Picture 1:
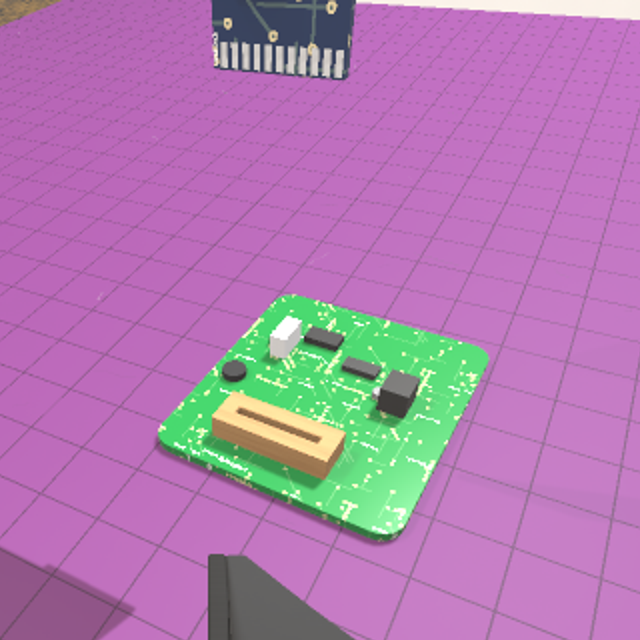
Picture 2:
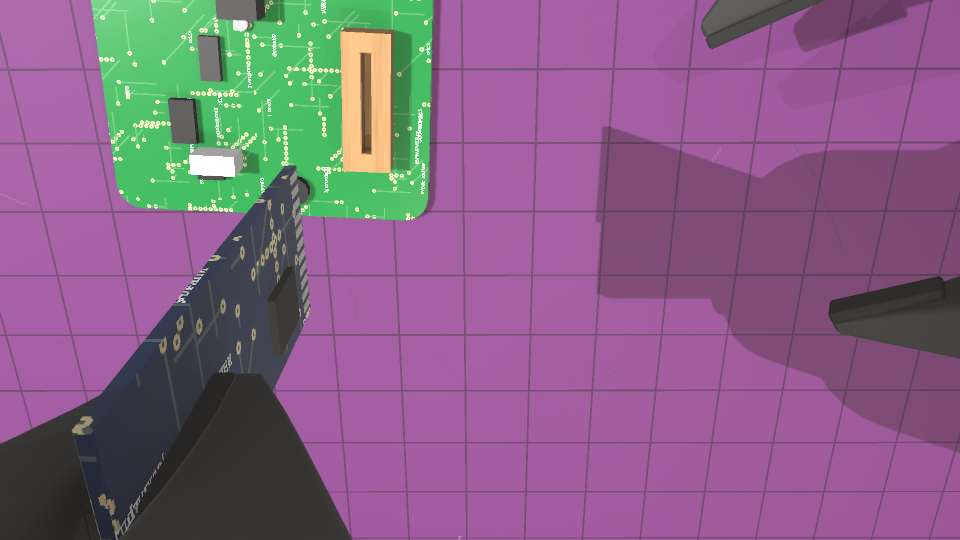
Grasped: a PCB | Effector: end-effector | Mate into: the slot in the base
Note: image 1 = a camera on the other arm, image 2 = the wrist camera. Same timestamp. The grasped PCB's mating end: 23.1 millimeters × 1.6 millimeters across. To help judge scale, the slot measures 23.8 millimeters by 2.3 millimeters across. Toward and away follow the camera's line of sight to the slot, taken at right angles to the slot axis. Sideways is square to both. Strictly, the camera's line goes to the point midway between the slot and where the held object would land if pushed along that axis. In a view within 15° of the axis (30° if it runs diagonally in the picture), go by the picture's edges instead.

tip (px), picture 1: (278, 73)
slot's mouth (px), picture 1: (277, 424)
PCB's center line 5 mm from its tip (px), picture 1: (279, 36)
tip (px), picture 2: (298, 240)
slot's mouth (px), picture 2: (366, 104)
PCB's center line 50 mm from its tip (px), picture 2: (170, 455)
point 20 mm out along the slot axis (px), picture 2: (354, 126)
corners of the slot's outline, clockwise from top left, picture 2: (360, 53), (370, 53), (371, 154), (361, 153)
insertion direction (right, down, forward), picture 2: [0.00, -0.41, 0.91]
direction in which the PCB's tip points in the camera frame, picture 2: [0.03, -0.43, 0.90]
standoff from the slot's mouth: 79.0 mm
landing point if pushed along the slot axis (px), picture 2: (366, 113)
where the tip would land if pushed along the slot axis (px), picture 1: (269, 421)
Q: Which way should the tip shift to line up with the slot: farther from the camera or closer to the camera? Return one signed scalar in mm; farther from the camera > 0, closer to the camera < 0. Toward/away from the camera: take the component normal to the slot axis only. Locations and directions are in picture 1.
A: -0.8
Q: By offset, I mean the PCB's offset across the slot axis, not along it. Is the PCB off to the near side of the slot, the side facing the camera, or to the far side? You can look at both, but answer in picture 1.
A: far
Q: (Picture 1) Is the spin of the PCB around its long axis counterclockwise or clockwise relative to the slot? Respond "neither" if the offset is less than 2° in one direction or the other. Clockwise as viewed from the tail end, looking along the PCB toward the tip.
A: counterclockwise
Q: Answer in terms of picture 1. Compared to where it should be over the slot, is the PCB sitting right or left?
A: left
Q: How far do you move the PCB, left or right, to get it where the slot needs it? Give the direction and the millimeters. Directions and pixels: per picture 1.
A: 1.9 mm right
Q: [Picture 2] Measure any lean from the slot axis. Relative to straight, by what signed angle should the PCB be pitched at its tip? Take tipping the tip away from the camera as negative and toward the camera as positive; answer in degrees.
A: -2°
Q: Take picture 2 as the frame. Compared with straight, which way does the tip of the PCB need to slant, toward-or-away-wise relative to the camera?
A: Away from the camera
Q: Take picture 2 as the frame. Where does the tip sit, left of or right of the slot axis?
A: right
